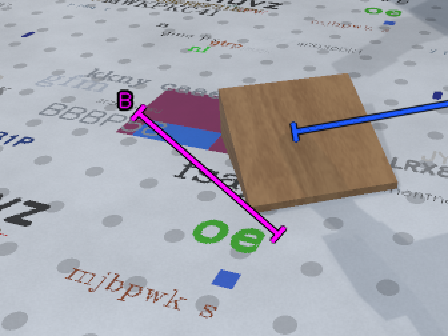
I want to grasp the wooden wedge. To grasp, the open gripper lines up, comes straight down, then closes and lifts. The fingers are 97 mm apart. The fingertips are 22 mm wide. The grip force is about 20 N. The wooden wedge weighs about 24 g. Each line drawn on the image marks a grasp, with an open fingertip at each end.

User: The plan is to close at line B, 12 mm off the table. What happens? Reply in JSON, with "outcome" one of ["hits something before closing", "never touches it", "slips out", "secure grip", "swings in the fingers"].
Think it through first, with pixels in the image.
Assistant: Open fingertips: (138, 112) and (278, 234)
Way in: clear.
Between the pads: nothing. They close 6 mm short of it.
Answer: {"outcome": "never touches it"}
